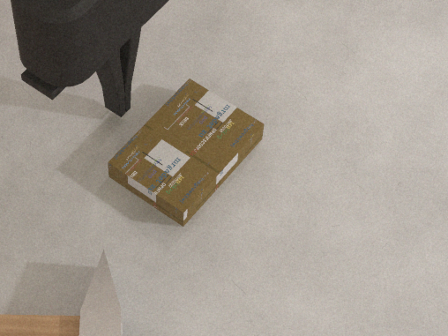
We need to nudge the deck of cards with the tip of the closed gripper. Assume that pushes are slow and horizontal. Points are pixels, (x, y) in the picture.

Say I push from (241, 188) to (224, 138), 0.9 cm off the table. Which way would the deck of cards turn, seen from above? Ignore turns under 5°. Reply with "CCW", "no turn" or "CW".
CCW
